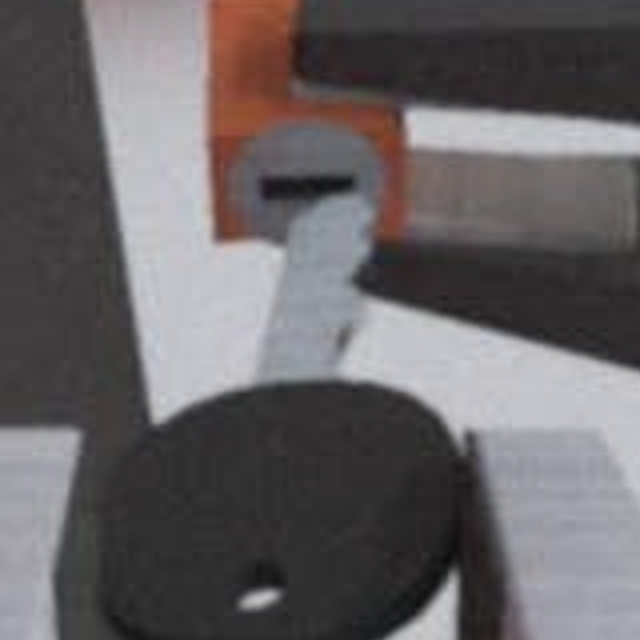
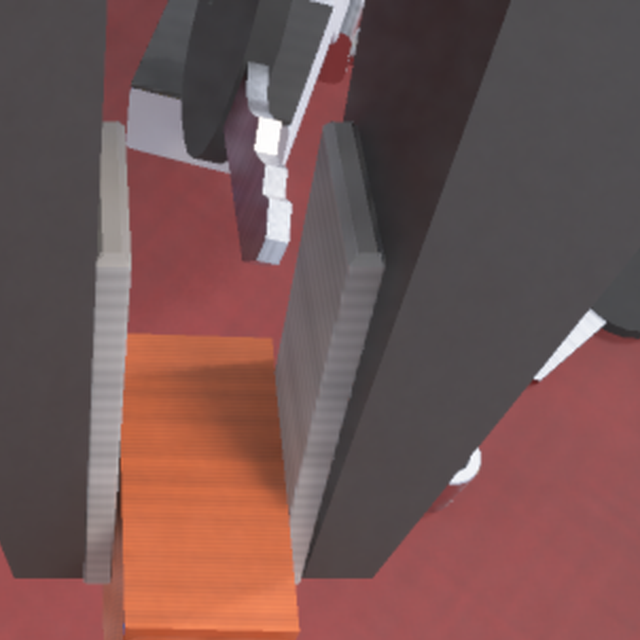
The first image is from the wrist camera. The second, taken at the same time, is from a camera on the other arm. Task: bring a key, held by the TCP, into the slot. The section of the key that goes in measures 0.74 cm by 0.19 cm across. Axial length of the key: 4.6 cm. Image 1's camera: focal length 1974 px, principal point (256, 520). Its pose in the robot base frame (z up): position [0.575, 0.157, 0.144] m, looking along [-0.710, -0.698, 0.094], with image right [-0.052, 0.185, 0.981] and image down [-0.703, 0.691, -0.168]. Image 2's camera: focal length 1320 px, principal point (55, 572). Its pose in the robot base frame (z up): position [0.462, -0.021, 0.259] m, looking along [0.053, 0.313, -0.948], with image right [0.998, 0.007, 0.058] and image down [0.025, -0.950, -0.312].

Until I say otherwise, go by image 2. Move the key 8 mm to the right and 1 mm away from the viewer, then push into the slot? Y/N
No. That move goes the wrong way. Tilt the key's back end 10° toward the viewer, pivoting on its tip. Turn it 11° clockwise, as seen from its back end. Move the key 8 mm to the left and 1 mm away from the viewer. Then slide it straight in.
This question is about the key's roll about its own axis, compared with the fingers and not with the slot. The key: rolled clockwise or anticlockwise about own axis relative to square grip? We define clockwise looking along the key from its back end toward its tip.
Anticlockwise
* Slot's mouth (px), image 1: (307, 187)
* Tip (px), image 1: (347, 204)
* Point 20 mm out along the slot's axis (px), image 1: (313, 340)
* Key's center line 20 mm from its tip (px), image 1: (309, 374)
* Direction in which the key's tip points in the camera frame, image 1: [0.16, -0.70, 0.70]
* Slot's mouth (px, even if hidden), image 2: (180, 404)
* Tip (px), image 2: (272, 251)
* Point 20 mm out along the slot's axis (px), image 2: (170, 209)
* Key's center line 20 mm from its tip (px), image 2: (249, 109)
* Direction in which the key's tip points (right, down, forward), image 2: [0.00, 0.78, -0.62]
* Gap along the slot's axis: 13 mm
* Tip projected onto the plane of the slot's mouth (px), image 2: (285, 384)
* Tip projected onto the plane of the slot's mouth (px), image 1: (341, 109)
